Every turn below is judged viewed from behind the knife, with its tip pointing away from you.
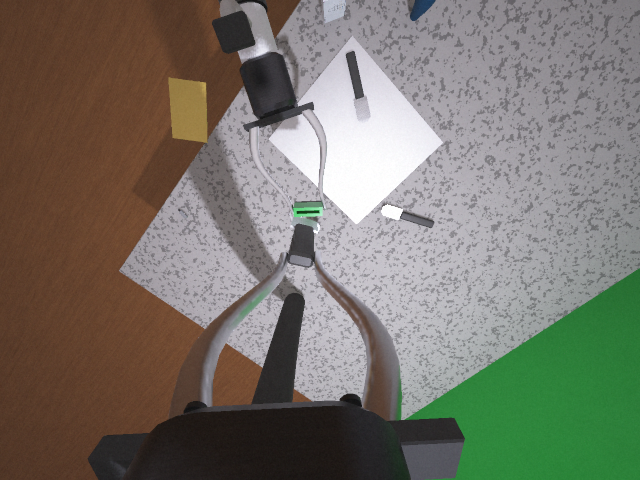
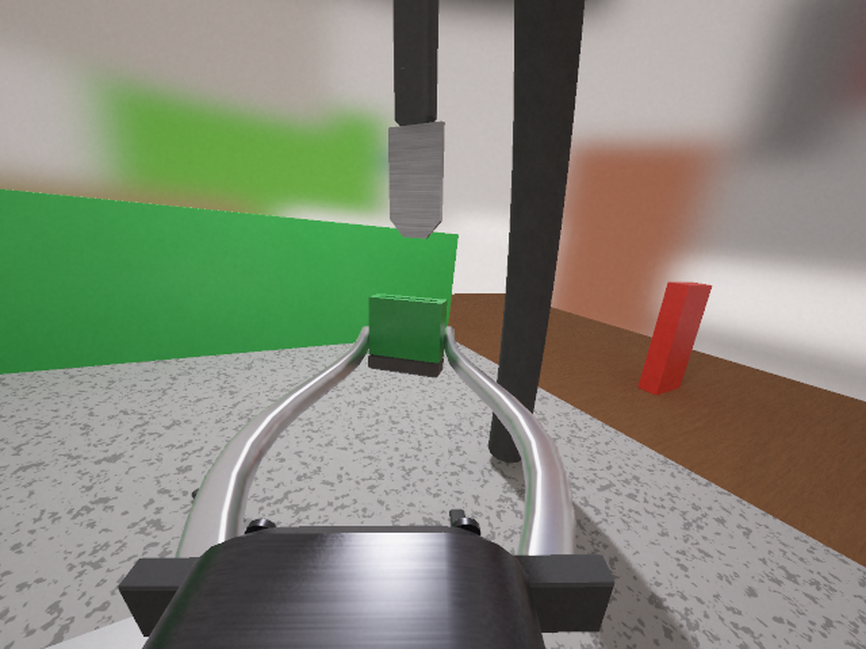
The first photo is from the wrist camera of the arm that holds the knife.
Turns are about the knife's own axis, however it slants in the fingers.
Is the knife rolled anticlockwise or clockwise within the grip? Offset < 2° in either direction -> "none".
Clockwise
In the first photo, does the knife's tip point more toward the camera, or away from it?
Away
